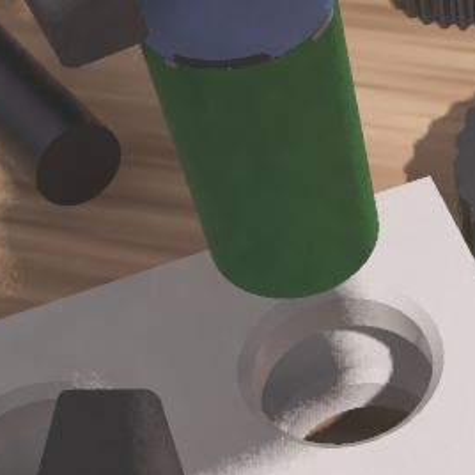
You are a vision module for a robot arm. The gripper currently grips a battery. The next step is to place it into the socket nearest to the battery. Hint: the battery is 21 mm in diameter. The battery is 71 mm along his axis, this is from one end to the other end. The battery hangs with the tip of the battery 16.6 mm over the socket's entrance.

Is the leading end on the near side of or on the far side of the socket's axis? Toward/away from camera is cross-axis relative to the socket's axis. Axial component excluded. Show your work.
Leading end at (294, 234), socket at (340, 361)
Gap along the axis ≈ 16.6 mm
Pushed straight in, it lands at (316, 317)
Its miss has a component of 48.3 px to the far side
Scale that way ≈ 5.99 px/mm
Offset = 48.3 / 5.99 = 8.1 mm
Answer: far side
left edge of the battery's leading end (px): (211, 253)
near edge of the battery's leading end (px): (310, 298)
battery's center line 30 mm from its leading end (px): (245, 45)
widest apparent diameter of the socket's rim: 183 px
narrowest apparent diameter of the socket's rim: 144 px
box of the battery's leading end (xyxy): [210, 171, 379, 301]
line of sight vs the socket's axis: 38°
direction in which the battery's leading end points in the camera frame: [0.03, 0.53, 0.85]
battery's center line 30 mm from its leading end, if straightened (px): (245, 45)
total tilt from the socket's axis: 0°
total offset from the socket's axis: 8.2 mm
